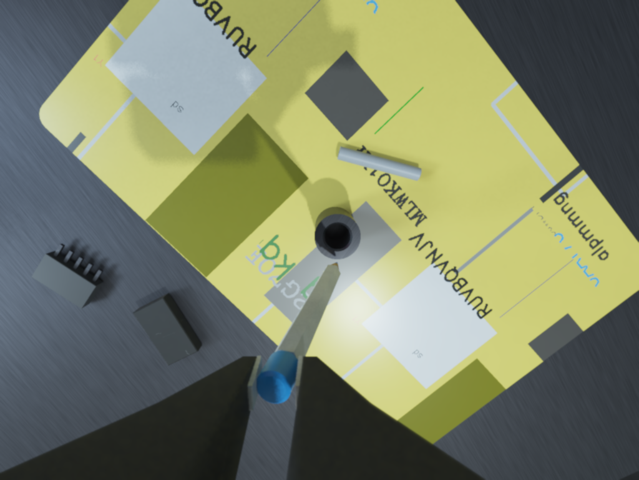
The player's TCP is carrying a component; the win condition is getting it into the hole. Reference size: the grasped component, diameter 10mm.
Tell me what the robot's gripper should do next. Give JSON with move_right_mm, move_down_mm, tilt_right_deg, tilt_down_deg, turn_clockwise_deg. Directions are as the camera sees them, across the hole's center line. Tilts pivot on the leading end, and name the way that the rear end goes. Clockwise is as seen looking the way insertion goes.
{"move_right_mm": 0.6, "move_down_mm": -15.0, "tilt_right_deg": 11, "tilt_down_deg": 0, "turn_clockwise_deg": 0}
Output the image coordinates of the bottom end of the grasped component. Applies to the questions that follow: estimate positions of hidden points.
(336, 262)
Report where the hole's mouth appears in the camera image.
(337, 237)
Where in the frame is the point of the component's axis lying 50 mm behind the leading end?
(321, 292)
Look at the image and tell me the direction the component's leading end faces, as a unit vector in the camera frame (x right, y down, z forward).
[0.19, -0.21, 0.96]
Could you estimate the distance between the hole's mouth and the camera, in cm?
20.8 cm
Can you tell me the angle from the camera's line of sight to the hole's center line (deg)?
12 degrees
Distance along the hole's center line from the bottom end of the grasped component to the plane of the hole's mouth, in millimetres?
Unclear from nearly end-on: about 0 to 12 mm. A side view would help.
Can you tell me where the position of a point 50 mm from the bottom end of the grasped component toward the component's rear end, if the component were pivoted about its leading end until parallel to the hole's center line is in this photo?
(342, 292)
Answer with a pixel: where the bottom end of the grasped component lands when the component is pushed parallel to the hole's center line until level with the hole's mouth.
(336, 260)
